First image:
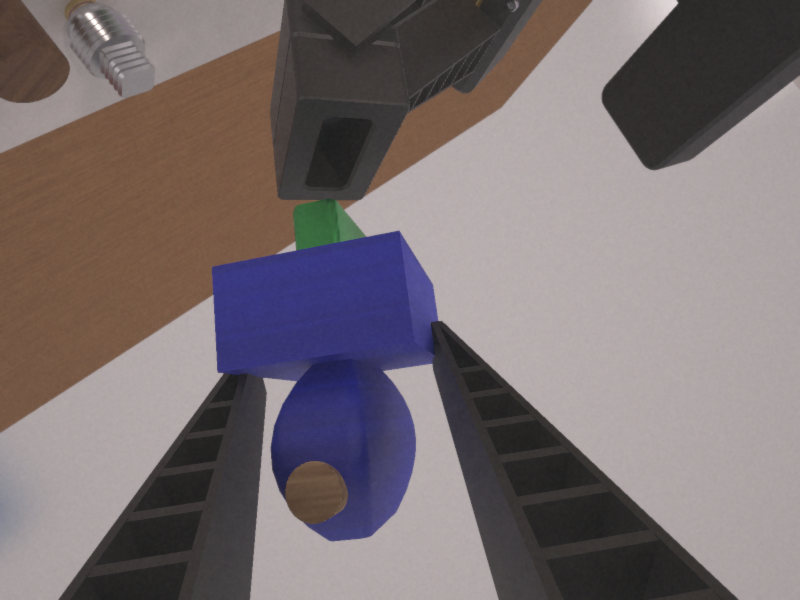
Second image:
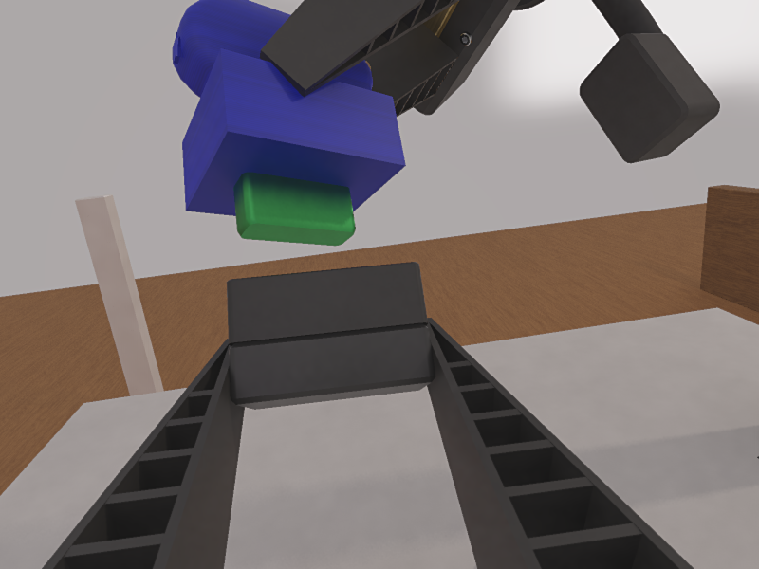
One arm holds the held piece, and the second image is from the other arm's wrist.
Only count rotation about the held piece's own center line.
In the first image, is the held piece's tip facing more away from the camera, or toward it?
Away
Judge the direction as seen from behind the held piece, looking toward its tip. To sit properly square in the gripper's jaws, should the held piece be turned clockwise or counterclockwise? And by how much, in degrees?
15° clockwise
